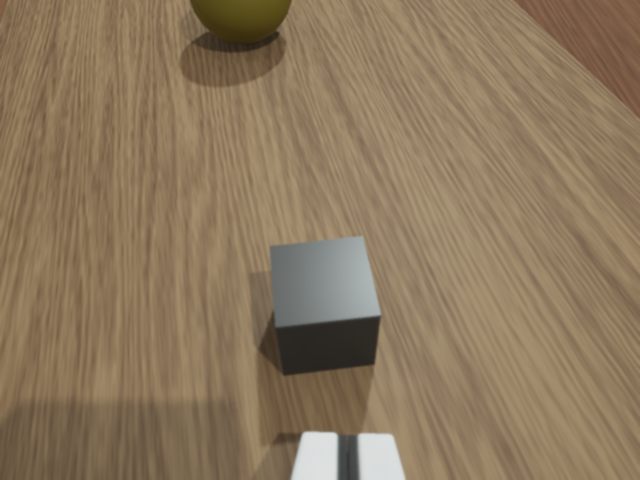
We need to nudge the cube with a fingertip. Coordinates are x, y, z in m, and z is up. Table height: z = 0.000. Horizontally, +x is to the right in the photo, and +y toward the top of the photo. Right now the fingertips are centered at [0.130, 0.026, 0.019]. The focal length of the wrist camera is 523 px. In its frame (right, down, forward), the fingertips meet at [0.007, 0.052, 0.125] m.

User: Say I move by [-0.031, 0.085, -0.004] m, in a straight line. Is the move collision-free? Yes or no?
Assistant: No

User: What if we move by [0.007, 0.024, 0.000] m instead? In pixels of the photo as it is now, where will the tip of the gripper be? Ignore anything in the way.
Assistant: [371, 366]

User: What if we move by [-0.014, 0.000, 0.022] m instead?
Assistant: [282, 423]

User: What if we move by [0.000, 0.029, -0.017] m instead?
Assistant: [343, 378]
